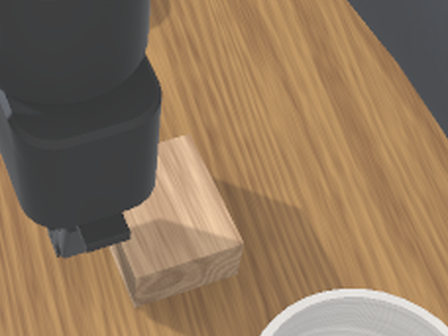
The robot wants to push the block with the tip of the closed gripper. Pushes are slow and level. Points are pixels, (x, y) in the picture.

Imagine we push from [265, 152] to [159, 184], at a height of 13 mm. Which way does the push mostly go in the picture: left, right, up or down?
left

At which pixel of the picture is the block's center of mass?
[162, 219]

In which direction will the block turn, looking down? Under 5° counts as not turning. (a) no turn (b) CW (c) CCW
c
